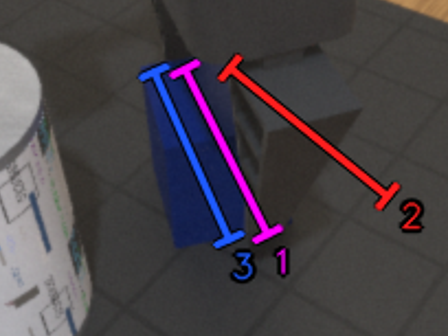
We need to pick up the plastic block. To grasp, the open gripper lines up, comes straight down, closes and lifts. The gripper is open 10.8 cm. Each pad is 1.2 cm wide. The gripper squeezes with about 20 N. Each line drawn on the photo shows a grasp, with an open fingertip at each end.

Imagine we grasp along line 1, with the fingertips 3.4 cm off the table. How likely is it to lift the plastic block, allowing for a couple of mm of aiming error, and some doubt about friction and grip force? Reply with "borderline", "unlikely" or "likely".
likely
